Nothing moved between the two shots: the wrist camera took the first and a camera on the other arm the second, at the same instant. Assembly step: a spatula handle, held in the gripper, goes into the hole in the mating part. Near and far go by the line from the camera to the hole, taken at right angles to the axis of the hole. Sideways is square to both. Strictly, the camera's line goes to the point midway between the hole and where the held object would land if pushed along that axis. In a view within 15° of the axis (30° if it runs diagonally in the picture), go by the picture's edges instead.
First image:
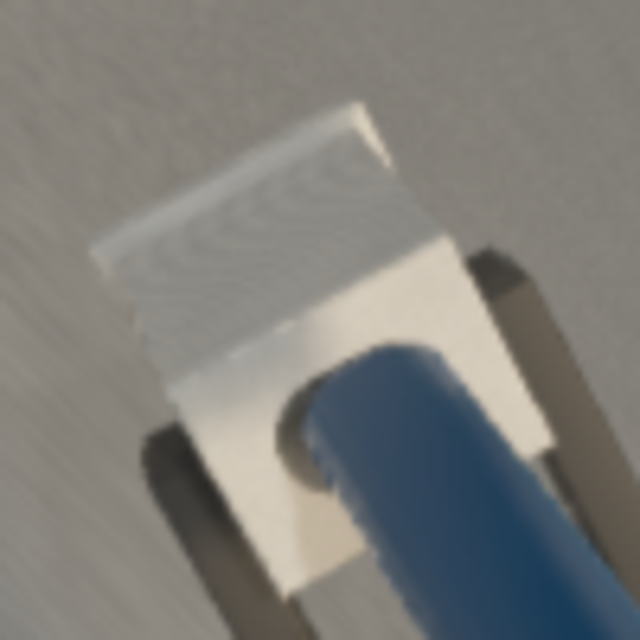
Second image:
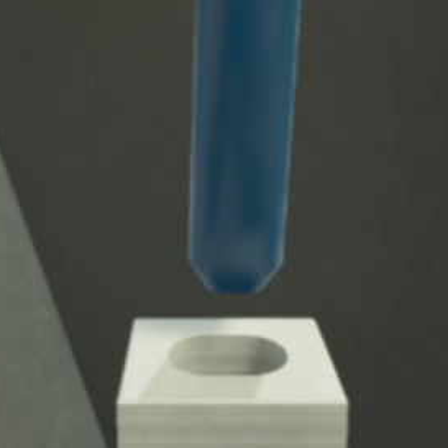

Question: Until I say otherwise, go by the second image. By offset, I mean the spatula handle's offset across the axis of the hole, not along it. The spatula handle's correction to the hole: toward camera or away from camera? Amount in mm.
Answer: Toward camera, 5.8 mm.
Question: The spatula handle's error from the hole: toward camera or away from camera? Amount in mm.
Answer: Away from camera, 5.8 mm.
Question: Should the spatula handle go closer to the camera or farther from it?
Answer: Closer
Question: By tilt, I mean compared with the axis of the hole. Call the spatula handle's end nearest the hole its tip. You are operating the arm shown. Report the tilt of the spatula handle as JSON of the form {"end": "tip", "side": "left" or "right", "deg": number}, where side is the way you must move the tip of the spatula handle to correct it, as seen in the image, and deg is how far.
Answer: {"end": "tip", "side": "right", "deg": 2}
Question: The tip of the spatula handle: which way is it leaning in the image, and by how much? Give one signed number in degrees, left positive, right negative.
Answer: 2°
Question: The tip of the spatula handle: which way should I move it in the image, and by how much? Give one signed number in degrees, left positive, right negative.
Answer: -2°
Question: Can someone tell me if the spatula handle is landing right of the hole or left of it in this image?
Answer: It's landing right of it.
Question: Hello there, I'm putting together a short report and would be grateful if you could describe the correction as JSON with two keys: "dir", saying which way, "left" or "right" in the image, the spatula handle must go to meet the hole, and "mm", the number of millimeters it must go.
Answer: {"dir": "left", "mm": 0.8}
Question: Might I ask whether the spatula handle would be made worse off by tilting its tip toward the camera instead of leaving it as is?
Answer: No
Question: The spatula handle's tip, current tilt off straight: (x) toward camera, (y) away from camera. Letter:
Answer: y
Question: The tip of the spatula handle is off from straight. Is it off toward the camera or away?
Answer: away
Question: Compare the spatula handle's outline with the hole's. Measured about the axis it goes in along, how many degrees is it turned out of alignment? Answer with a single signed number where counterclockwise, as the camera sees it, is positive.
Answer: +4 degrees
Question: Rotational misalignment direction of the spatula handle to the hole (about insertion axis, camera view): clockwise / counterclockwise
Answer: counterclockwise
